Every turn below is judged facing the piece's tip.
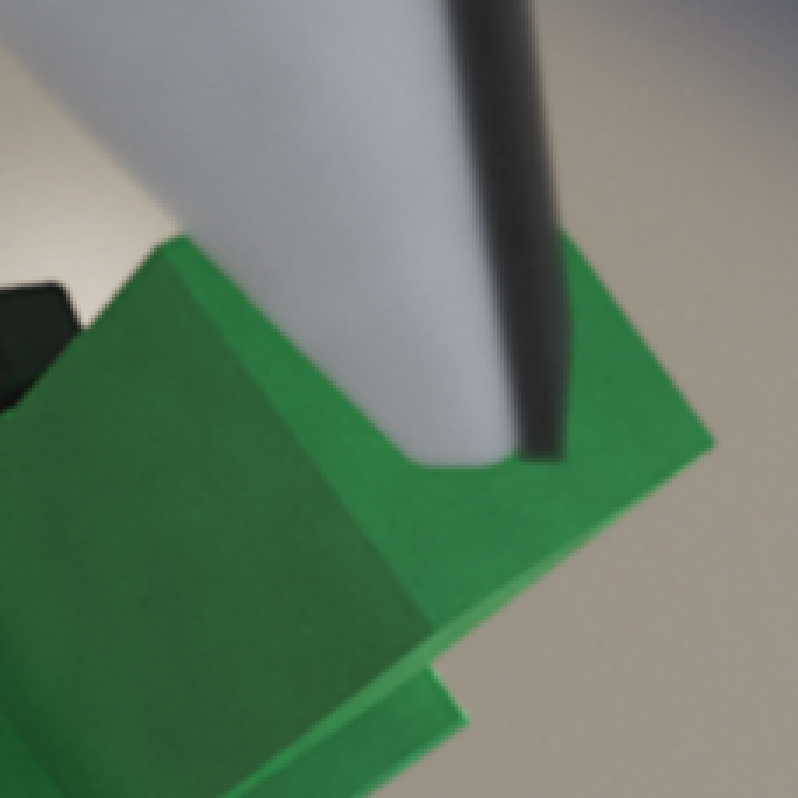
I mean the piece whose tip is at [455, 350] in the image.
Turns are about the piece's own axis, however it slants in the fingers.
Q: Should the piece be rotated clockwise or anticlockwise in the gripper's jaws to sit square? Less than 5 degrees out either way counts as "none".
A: clockwise
